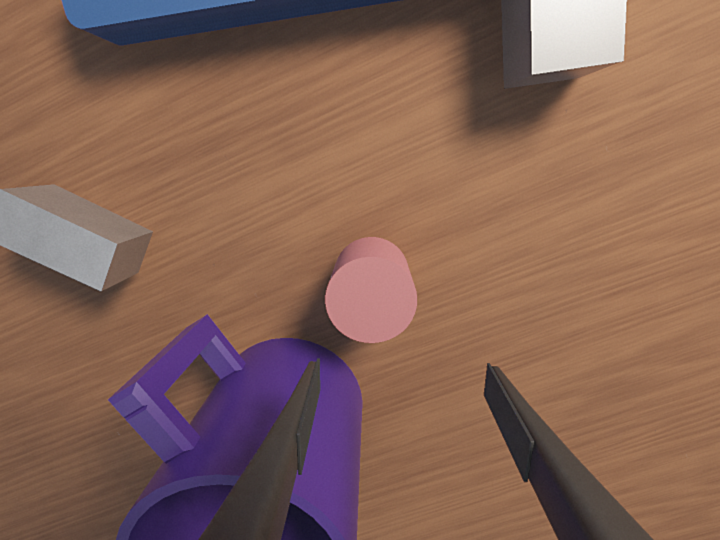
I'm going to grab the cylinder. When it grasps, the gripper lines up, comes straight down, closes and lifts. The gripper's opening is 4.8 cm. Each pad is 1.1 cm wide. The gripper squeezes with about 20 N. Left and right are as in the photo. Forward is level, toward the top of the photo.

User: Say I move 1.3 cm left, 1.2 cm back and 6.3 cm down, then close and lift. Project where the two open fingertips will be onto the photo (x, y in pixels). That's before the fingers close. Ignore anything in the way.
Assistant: (311, 324) and (416, 327)

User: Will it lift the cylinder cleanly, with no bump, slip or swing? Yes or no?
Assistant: No
